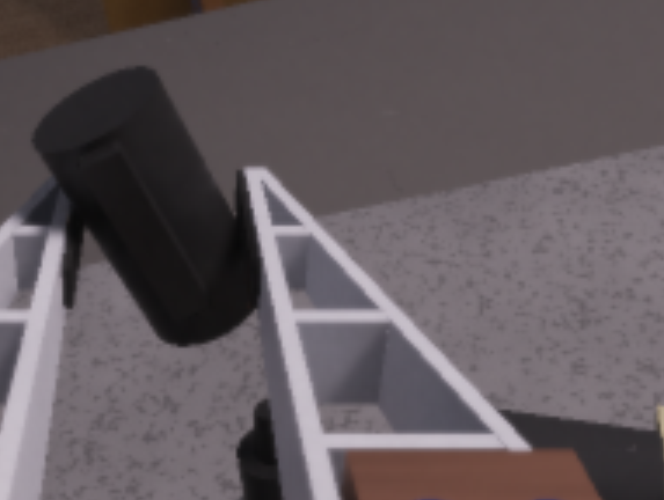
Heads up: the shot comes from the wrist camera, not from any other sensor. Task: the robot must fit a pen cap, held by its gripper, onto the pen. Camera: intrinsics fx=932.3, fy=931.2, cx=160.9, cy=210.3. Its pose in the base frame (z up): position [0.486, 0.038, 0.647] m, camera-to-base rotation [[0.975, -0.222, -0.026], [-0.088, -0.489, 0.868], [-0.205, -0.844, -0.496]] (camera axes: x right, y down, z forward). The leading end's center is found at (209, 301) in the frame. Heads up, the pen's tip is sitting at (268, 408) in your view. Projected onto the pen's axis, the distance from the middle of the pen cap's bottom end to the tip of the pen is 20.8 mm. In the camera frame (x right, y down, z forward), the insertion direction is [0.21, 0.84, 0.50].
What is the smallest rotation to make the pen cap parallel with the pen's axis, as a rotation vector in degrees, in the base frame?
[-1, 15, 0]
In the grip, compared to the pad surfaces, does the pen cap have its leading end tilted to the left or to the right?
Right
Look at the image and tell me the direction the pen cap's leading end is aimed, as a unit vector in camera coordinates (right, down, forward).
[0.45, 0.75, 0.48]
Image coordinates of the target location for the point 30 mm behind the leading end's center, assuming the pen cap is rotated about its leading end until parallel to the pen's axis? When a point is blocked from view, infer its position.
(163, 98)
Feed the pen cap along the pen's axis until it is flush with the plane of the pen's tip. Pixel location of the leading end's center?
(235, 416)
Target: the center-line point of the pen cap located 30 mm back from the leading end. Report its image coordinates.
(102, 121)
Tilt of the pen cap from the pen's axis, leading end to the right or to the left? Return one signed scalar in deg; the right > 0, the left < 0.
+14.8
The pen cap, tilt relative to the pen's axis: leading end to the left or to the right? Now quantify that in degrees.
Right, 14.8°
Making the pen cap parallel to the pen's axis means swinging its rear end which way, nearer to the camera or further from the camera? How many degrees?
Further, 1.0°
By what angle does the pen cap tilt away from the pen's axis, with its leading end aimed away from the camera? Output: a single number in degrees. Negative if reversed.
+1.0
